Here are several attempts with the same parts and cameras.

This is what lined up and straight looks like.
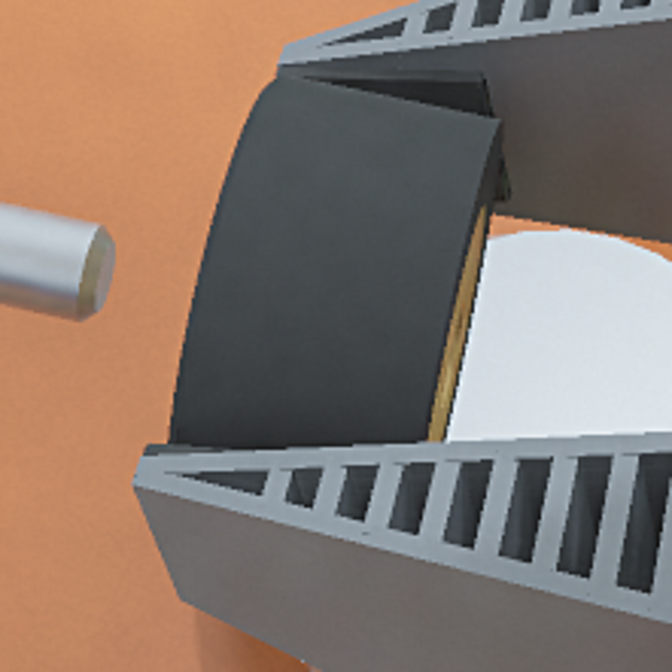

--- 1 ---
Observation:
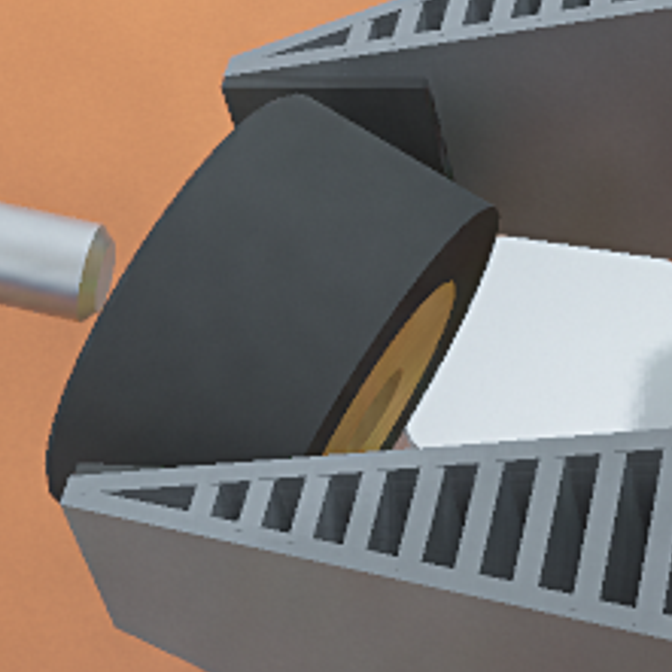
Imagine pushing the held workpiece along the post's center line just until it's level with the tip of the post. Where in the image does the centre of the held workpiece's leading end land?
[105, 277]
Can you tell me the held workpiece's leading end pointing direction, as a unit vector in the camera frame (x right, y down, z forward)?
[-0.84, -0.49, 0.25]

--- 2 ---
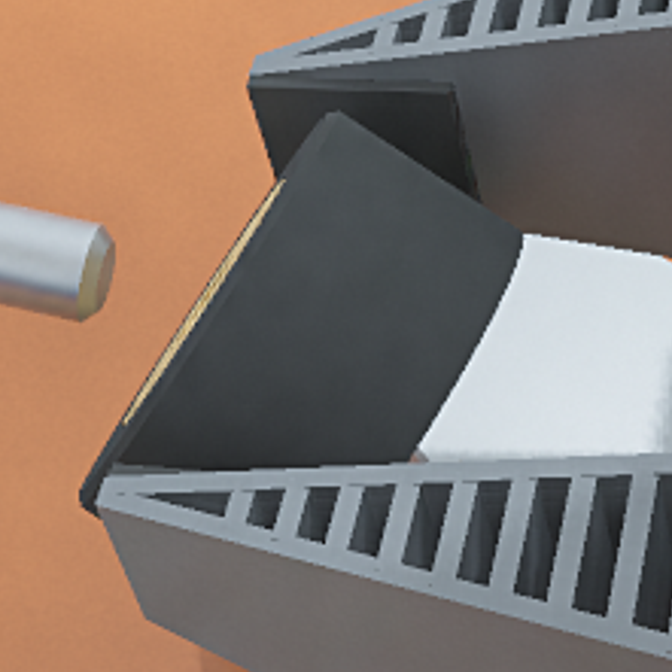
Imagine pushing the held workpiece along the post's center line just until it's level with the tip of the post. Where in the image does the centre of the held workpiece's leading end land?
[109, 280]
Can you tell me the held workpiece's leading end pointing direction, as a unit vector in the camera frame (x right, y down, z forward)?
[-0.84, -0.55, -0.01]
